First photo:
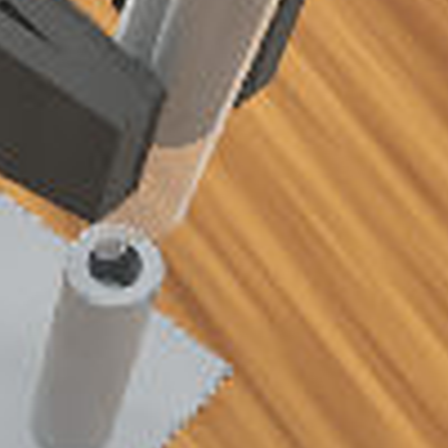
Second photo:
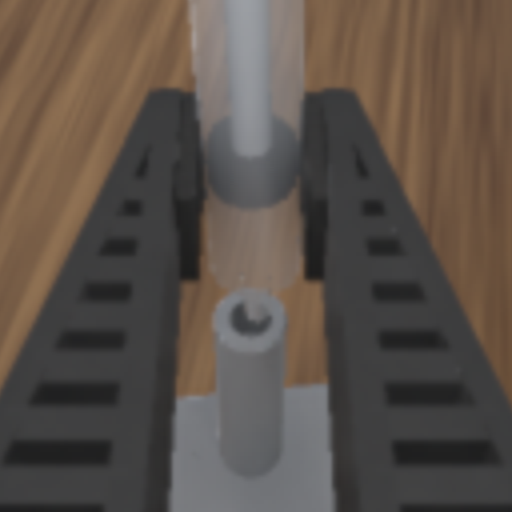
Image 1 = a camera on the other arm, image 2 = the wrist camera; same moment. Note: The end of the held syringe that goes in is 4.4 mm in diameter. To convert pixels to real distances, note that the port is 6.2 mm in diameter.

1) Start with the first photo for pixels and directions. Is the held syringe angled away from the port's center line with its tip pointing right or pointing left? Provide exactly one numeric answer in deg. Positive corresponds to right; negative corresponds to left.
-3.3
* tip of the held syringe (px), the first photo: (106, 246)
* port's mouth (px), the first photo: (115, 264)
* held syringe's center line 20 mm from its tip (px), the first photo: (145, 145)
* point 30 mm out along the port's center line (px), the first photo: (159, 104)
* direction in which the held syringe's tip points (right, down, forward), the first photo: [-0.10, 0.31, 0.94]
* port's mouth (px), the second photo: (250, 318)
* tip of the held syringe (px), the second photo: (257, 310)
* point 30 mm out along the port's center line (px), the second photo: (250, 188)
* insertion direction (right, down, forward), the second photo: [0.00, 0.74, 0.67]
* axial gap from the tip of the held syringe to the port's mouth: 0.36 cm
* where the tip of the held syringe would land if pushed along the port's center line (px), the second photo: (257, 324)
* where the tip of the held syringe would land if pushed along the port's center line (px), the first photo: (102, 263)

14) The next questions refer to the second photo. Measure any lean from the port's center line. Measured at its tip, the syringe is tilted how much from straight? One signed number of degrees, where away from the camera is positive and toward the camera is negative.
-3.0°

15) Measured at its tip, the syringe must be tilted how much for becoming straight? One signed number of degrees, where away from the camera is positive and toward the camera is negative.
+3.0°
